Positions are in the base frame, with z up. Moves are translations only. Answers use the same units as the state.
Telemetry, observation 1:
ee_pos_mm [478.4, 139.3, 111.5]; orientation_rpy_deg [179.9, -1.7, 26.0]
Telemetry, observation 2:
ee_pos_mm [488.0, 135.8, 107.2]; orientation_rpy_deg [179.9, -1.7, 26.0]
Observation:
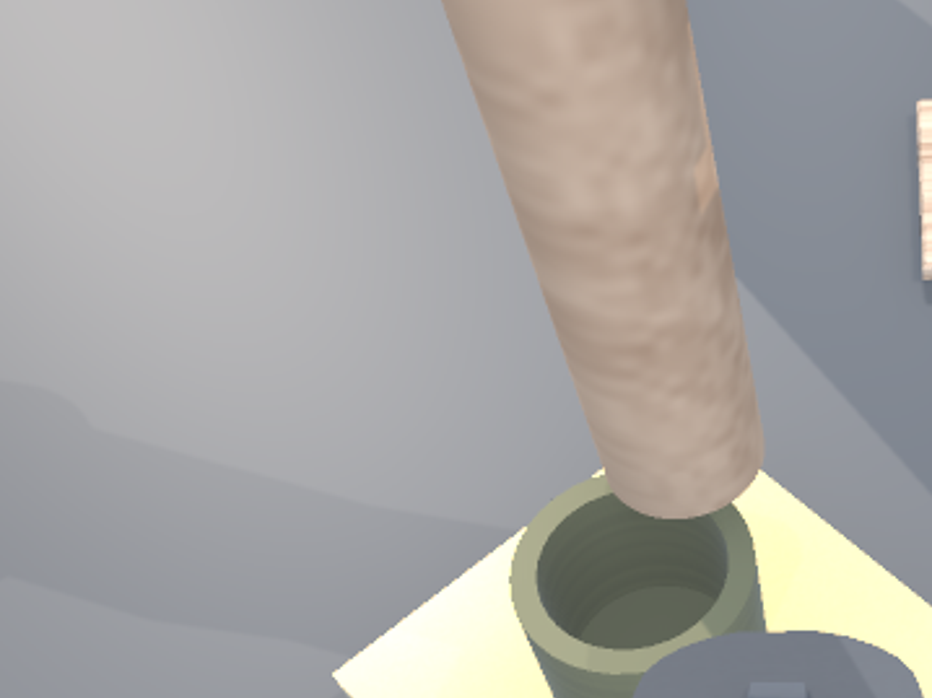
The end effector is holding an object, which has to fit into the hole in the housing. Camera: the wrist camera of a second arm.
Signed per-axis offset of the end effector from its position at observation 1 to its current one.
[9.6, -3.5, -4.3]

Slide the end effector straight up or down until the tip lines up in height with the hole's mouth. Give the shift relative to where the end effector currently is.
[0.0, 0.0, -0.5]

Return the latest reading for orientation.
[179.9, -1.7, 26.0]
